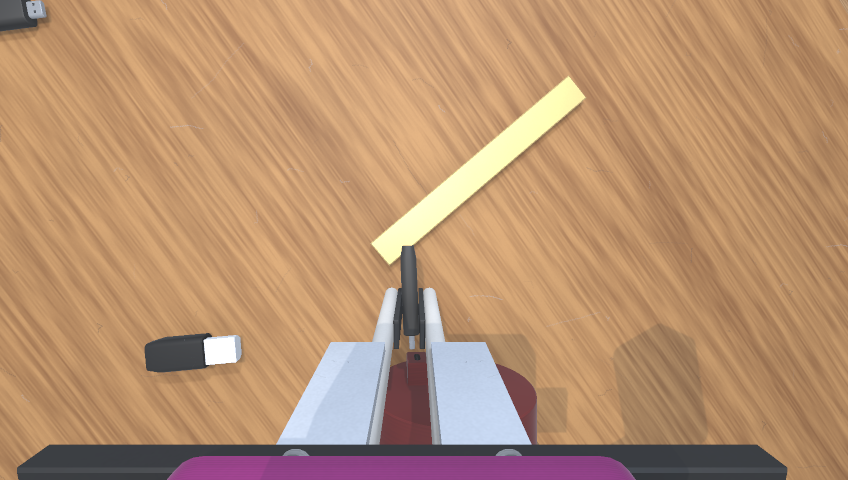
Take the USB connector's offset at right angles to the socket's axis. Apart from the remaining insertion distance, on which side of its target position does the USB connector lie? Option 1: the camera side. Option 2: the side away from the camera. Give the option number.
1

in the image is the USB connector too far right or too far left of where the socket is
too far left

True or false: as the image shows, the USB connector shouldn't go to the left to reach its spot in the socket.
True

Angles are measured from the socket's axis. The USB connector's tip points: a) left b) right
b

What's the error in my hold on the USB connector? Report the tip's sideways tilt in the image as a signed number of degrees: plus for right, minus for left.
2°
